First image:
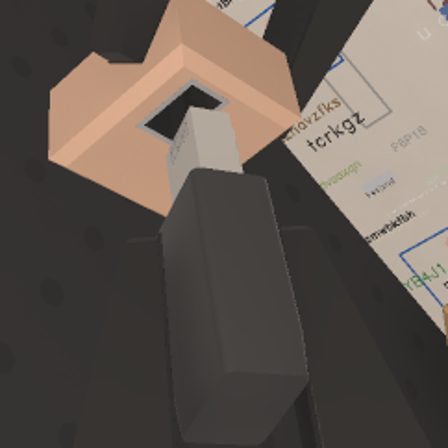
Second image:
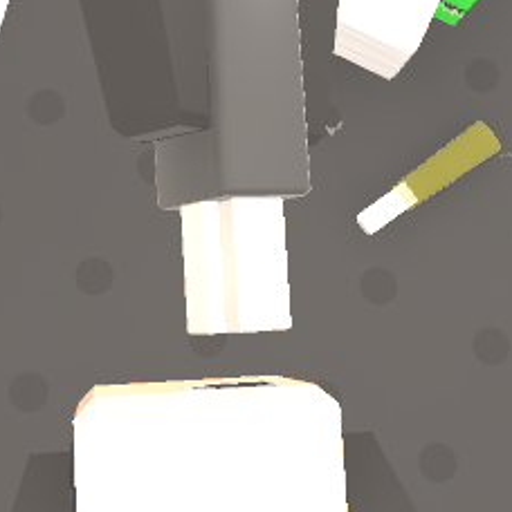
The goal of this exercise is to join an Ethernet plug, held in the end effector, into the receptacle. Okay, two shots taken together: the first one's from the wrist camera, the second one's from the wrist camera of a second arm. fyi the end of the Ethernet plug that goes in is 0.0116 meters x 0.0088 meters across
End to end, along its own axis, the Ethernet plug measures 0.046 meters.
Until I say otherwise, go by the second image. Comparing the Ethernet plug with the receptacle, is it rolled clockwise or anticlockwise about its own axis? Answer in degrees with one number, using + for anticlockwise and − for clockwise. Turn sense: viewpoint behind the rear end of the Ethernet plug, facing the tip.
23
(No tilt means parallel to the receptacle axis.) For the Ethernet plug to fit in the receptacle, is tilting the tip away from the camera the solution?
No
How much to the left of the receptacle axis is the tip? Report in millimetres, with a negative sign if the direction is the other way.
-0.3
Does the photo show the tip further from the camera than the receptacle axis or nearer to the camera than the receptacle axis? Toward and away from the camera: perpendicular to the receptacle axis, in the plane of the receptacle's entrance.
Nearer
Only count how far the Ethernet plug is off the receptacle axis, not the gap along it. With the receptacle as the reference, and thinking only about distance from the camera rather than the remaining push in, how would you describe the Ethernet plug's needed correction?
Further from the camera
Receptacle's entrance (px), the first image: [183, 113]
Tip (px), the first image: [196, 133]
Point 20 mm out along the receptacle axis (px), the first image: [195, 210]
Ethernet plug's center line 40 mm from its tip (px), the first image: [236, 363]
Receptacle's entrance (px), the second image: [240, 385]
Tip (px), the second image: [240, 331]
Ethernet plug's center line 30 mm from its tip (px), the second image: [224, 77]
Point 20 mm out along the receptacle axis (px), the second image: [230, 215]
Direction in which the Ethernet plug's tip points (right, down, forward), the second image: [0.06, 0.99, -0.13]
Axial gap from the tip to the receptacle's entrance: 6.3 mm
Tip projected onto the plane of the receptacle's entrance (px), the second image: [243, 385]
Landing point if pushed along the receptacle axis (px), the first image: [192, 105]
